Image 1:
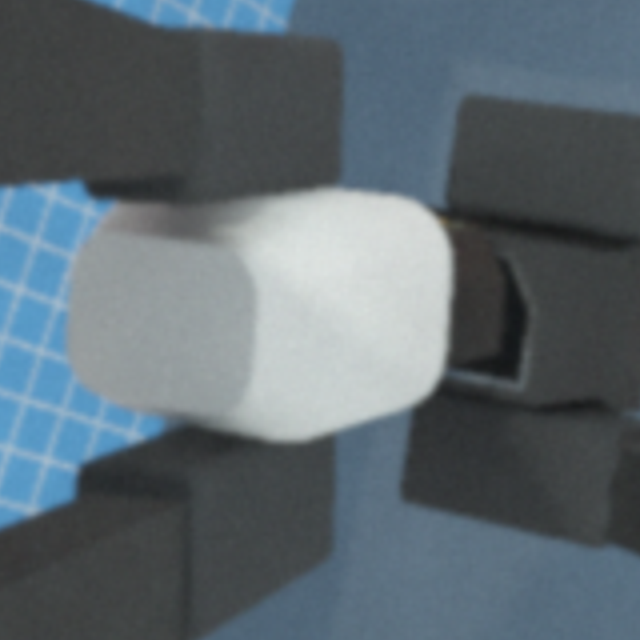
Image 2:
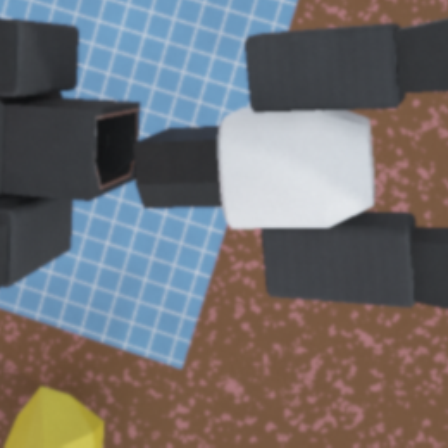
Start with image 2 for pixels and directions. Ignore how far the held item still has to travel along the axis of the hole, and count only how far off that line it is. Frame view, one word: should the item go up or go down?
up
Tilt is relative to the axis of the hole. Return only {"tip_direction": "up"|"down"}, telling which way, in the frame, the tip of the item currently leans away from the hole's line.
{"tip_direction": "down"}
